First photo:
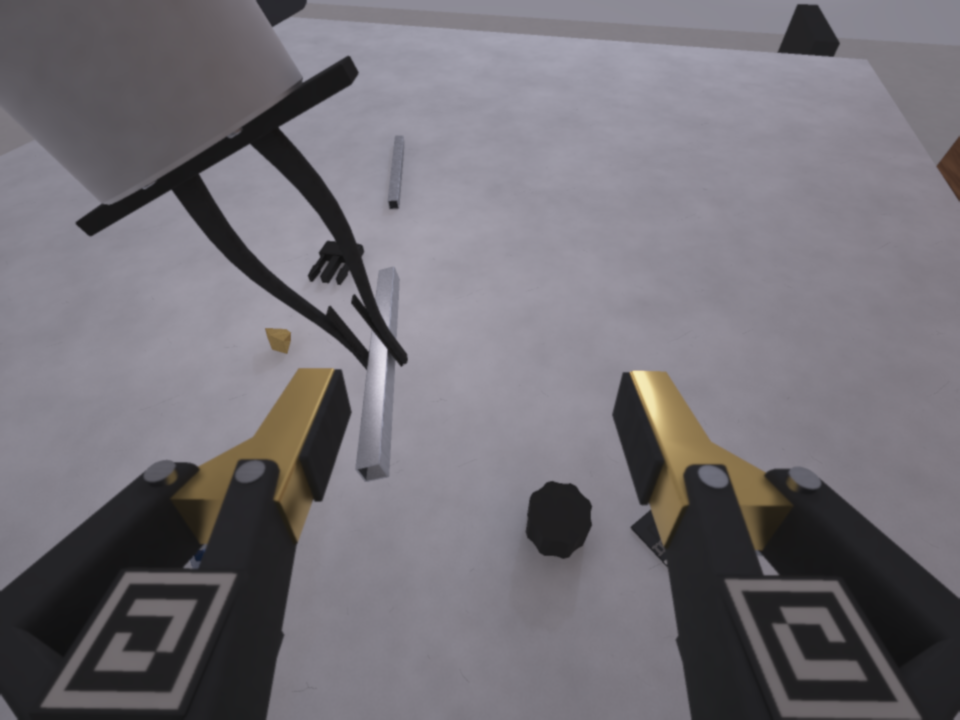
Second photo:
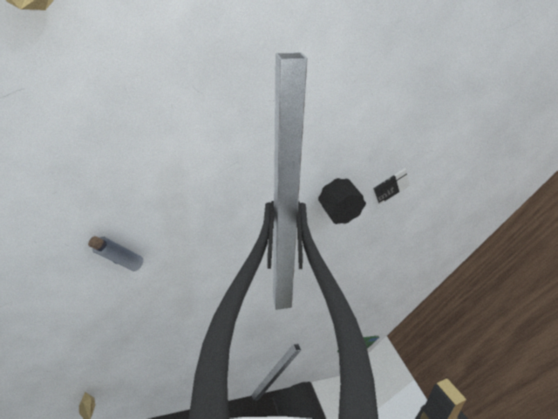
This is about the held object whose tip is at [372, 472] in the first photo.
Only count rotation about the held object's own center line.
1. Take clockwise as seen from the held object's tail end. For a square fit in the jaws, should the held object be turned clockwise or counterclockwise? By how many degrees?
Clockwise, 11 degrees
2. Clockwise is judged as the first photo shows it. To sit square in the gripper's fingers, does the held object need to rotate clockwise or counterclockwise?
Counterclockwise
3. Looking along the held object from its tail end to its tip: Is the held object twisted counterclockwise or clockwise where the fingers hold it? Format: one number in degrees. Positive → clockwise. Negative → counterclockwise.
-11
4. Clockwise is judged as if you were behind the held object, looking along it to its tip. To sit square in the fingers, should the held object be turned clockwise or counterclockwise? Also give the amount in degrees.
Clockwise, 11 degrees
